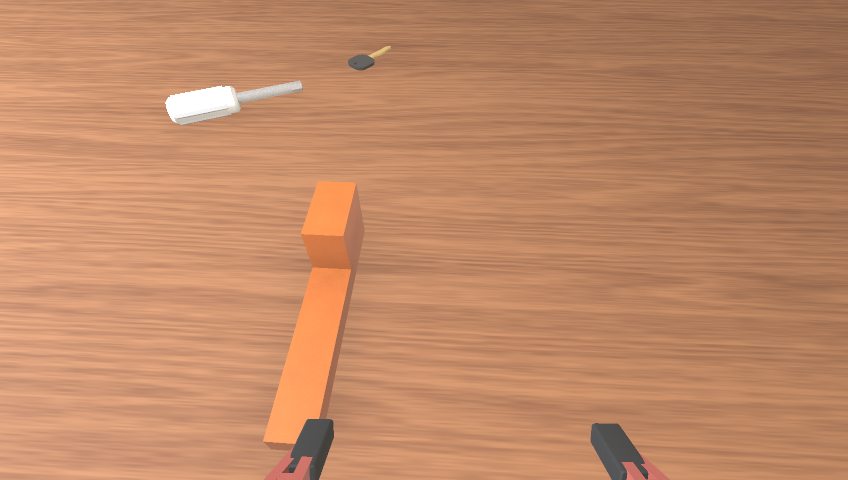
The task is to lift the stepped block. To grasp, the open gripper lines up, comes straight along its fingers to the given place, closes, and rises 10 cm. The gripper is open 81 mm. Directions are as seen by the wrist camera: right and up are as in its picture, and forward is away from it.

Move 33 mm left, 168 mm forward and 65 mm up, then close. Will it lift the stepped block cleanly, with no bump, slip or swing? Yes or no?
No

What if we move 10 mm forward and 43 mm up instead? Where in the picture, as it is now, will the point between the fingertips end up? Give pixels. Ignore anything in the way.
(459, 290)

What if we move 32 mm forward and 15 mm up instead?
(454, 356)

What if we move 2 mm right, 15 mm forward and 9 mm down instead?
(464, 436)

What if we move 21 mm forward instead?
(456, 405)
